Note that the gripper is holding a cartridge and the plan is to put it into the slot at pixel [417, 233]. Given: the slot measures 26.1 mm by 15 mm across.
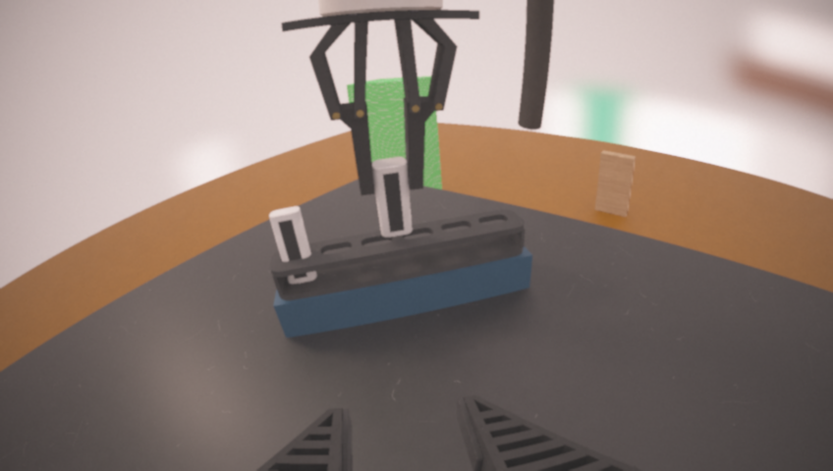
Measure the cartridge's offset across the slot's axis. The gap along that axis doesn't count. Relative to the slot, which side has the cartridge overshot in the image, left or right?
Left

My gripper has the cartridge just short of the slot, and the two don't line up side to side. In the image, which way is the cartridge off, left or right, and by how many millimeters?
Left, 16 mm

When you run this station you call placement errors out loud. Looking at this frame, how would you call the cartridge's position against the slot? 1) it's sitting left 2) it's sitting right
1

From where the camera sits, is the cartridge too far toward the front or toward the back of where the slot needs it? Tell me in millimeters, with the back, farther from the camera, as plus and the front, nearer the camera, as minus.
-7 mm

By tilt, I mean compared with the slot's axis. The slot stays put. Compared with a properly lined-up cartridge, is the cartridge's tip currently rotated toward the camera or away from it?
The tip is rotated 13° away from the camera.

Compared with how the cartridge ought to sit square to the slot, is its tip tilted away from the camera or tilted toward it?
Away from the camera
